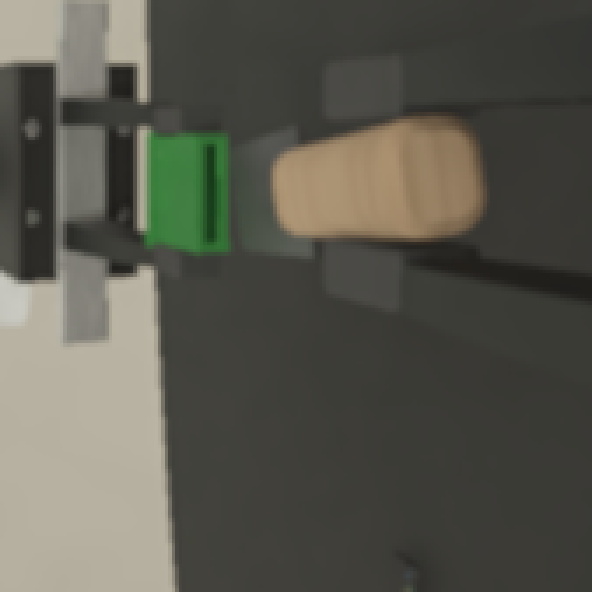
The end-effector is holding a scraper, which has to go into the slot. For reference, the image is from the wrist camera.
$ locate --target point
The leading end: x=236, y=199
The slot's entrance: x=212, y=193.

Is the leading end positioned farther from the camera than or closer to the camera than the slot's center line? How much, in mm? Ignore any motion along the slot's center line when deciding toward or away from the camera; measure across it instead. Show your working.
Leading end at x=236, y=199, slot at x=212, y=193
Gap along the axis ≈ 30.2 mm
Pushed straight in, it lands at x=196, y=195
Its miss has a component of 15.5 px closer to the camera
Scale that way ≈ 3.53 px/mm
Offset = 15.5 / 3.53 = 4.4 mm
=> Closer, 4.4 mm

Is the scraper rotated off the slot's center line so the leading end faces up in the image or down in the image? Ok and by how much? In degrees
Down, 3 degrees

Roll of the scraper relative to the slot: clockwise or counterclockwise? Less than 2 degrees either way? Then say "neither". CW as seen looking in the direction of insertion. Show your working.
Across its leading end, its midline runs from x=230, y=153 to x=243, y=246
Matched to the slot, that would run from x=235, y=152 to x=238, y=246
So it's rolled about 6° counterclockwise
=> Counterclockwise

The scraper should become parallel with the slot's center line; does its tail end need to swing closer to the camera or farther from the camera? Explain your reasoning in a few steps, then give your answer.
If it were straight, the scraper would be seen about 21° from end-on
It's seen about 12° from end-on
Its tail end leans 21 - 12 = 9° closer to the camera, so its leading end points farther from the camera
=> Farther

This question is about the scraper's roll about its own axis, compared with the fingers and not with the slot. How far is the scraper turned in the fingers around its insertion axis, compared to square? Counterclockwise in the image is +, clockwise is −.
7°

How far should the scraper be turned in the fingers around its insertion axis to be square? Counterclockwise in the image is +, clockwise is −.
-7°

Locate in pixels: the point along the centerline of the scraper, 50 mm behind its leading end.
x=289, y=193

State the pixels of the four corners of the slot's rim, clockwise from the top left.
x=205, y=144, x=217, y=144, x=219, y=242, x=206, y=242

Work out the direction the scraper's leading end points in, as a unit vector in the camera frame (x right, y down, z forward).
[-0.29, 0.08, 0.95]

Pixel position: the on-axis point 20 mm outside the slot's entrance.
x=238, y=196

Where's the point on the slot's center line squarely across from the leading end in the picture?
x=254, y=197

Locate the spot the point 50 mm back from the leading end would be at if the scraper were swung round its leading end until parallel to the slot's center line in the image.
x=327, y=209

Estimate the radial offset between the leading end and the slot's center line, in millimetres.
4.5 mm

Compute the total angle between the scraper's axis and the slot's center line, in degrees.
10 degrees
